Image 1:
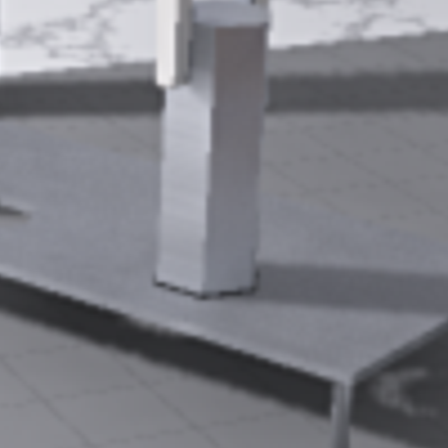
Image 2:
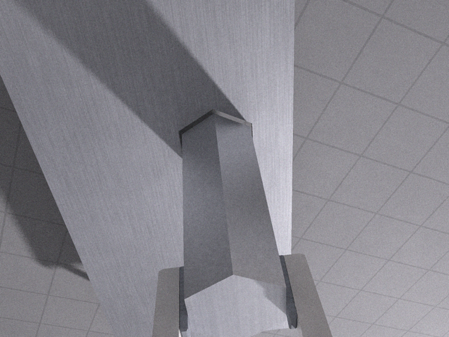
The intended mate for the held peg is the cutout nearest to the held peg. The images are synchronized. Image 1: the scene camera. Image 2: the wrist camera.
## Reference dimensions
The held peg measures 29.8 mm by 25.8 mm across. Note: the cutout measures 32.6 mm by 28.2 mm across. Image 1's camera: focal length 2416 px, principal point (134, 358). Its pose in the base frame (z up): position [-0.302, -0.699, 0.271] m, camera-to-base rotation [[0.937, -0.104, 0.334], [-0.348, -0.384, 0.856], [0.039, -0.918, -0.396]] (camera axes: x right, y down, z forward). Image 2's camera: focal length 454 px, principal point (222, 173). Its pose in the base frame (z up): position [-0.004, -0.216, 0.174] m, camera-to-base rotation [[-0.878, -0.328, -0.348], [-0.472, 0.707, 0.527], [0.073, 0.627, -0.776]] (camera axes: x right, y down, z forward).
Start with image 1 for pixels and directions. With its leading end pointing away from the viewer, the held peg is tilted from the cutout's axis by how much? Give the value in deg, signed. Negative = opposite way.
0
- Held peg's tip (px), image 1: (206, 274)
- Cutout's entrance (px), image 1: (206, 278)
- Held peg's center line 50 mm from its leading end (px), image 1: (215, 99)
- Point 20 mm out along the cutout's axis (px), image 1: (210, 209)
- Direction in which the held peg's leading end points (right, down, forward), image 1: [-0.04, 0.92, 0.40]
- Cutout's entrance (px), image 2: (217, 144)
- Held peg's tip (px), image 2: (217, 146)
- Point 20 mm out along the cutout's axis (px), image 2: (220, 177)
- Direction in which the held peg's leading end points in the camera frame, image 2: [-0.08, -0.63, 0.78]
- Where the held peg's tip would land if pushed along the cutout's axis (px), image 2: (217, 144)
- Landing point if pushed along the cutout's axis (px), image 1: (206, 278)
